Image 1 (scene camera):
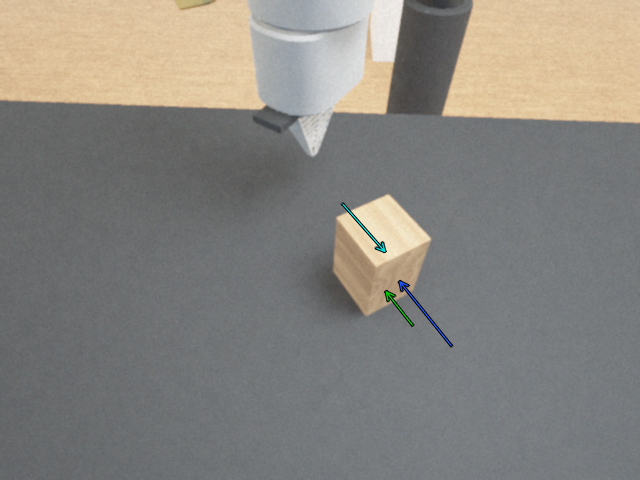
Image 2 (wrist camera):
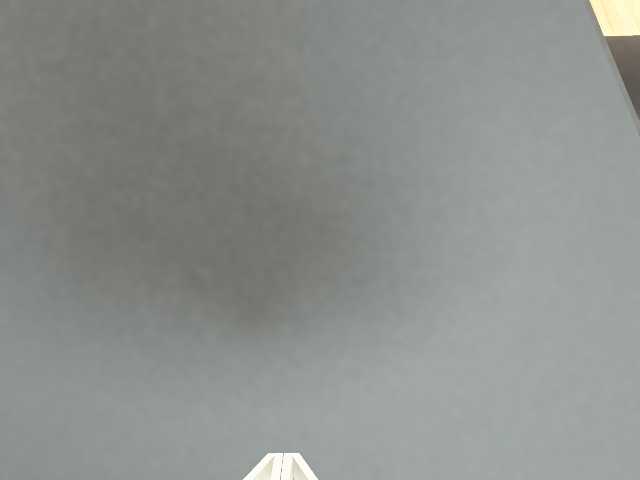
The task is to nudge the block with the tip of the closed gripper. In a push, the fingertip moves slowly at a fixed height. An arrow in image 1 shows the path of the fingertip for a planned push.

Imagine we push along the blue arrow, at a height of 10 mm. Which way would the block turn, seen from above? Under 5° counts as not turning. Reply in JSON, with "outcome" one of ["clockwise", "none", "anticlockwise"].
{"outcome": "anticlockwise"}
